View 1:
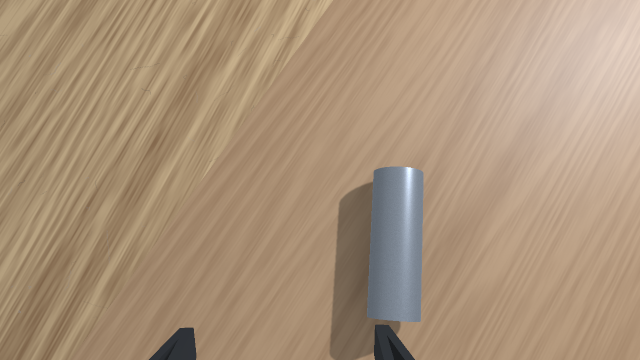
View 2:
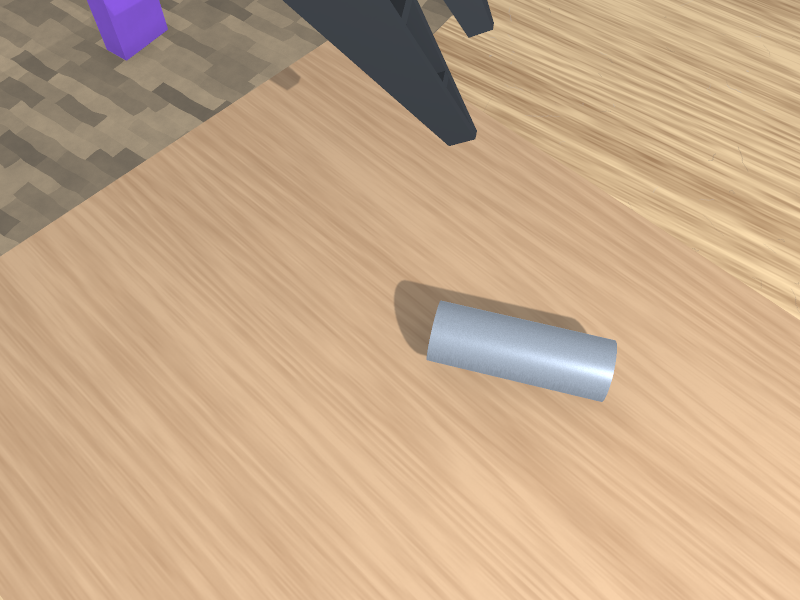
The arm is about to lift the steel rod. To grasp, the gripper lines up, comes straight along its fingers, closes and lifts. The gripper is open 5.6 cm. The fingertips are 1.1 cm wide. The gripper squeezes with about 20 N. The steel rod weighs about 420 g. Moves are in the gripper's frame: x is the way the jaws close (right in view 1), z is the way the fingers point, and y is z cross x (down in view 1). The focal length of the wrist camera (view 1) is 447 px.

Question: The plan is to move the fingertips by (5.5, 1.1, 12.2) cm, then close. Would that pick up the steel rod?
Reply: Yes

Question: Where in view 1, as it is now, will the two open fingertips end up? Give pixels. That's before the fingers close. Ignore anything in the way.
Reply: (344, 223) and (440, 221)

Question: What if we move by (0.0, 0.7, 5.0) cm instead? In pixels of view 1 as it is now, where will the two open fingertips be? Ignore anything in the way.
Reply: (226, 282) and (358, 280)

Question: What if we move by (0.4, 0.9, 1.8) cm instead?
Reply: (222, 332) and (379, 330)

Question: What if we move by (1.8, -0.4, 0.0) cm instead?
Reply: (253, 330) and (433, 327)

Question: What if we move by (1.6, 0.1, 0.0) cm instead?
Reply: (245, 344) and (423, 341)

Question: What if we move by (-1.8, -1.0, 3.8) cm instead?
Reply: (171, 259) and (316, 257)

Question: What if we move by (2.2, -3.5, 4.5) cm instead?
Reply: (272, 191) and (417, 189)

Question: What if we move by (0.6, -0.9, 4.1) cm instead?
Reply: (234, 255) and (376, 253)

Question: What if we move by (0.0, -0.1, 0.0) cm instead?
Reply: (194, 338) and (374, 335)
